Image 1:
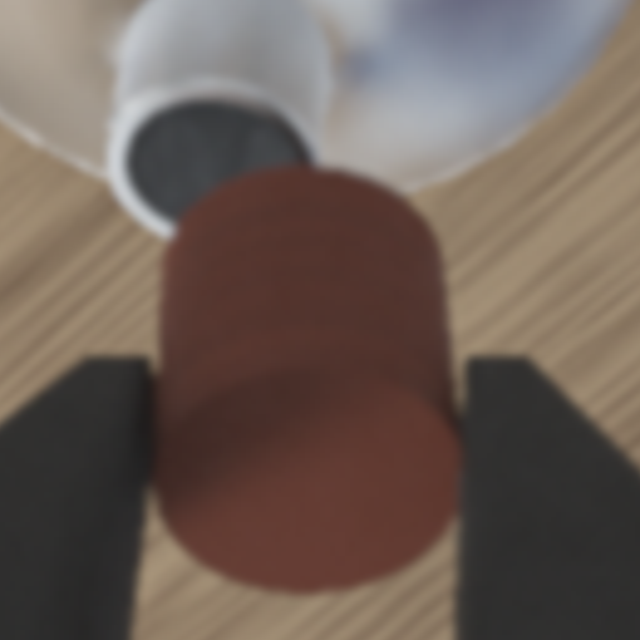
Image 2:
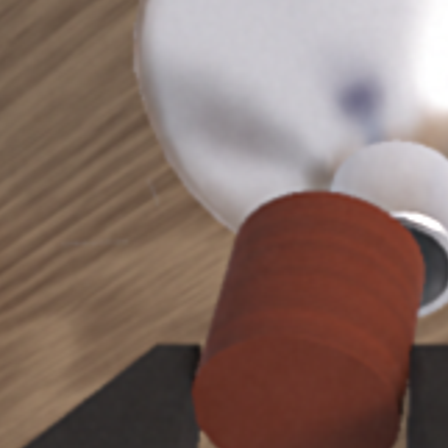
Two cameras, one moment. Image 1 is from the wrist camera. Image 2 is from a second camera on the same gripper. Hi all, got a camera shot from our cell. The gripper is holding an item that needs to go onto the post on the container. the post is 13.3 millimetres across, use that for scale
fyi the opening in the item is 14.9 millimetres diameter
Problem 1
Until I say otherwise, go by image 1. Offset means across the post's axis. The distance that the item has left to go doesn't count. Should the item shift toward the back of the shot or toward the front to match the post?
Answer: Toward the front
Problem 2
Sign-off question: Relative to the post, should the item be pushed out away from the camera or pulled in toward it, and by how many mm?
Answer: In toward the camera, 4 mm
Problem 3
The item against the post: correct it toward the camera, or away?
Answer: toward the camera
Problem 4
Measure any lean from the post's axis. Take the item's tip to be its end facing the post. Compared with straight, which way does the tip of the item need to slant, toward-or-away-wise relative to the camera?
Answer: Toward the camera
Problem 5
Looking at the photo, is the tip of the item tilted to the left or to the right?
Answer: To the left.
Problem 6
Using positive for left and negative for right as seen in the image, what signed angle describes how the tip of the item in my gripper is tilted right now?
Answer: 5°
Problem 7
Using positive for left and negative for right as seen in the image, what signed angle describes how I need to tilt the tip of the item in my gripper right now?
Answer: -5°
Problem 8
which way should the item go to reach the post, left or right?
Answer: left
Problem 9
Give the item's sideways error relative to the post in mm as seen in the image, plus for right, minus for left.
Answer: +6 mm
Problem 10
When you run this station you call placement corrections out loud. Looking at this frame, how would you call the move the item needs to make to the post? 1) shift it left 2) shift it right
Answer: 1
